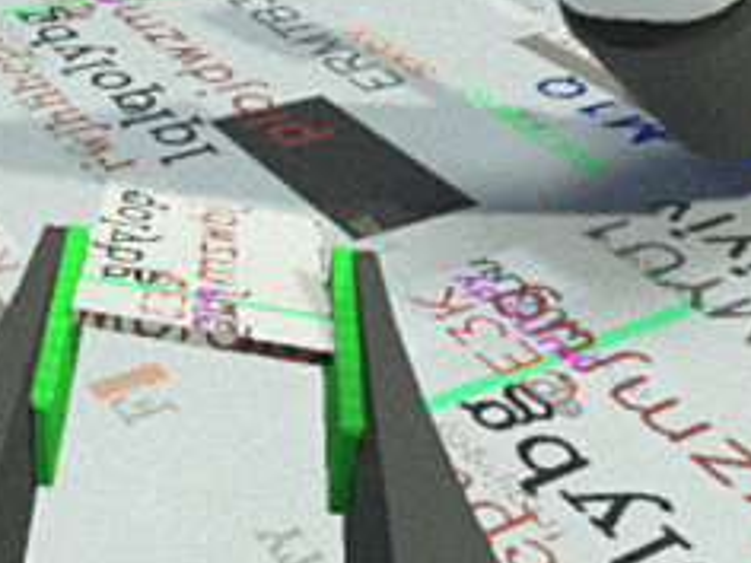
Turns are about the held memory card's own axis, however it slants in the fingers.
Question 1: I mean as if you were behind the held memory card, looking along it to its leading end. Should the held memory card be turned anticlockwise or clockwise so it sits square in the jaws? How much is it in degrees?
anticlockwise, 5°

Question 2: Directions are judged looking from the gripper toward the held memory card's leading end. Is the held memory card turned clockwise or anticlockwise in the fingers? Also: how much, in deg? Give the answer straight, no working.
clockwise, 5°

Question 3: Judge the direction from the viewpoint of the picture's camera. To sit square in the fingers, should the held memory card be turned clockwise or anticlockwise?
anticlockwise

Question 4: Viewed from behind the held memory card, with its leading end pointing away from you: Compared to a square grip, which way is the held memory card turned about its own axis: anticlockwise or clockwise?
clockwise
